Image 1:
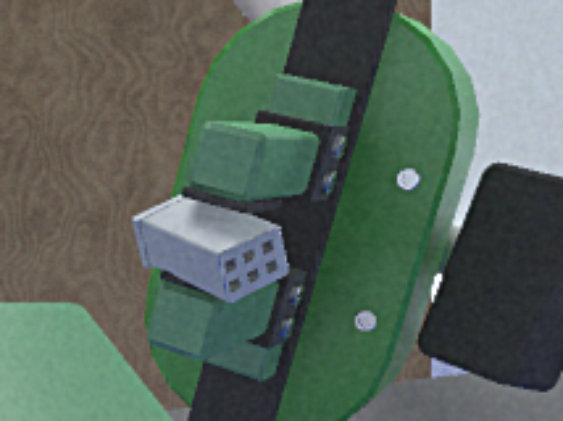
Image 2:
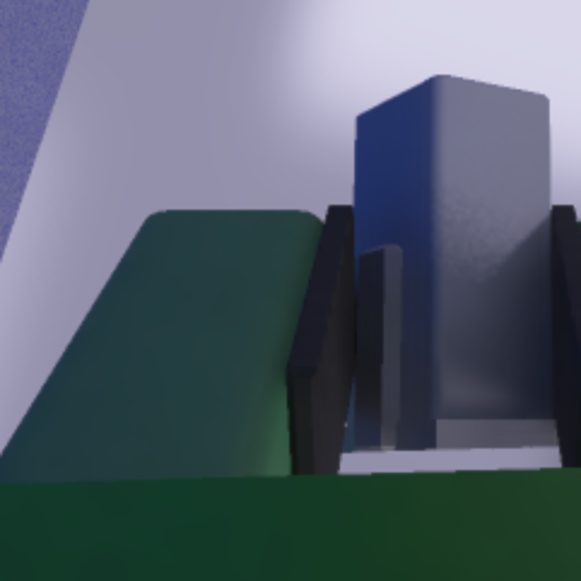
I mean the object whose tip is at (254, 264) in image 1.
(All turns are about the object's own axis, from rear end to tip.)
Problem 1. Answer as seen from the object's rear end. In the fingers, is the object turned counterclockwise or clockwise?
Clockwise
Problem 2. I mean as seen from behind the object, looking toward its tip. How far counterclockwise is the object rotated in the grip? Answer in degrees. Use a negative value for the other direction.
-31
